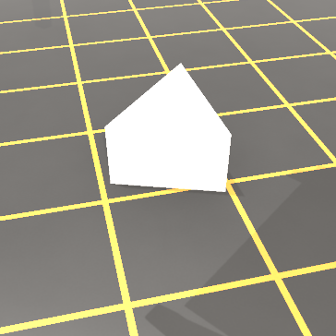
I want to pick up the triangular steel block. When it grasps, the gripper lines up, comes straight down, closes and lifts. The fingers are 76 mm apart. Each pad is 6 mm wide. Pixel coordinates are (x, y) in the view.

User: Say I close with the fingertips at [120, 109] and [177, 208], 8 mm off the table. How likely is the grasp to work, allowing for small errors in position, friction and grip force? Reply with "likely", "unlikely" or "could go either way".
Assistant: could go either way
